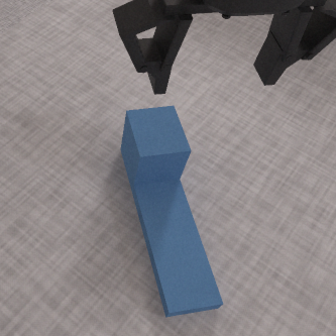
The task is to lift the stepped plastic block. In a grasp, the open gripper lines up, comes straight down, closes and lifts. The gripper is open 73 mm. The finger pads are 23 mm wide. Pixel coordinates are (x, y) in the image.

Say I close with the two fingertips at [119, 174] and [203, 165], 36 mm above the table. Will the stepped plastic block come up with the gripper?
Yes.
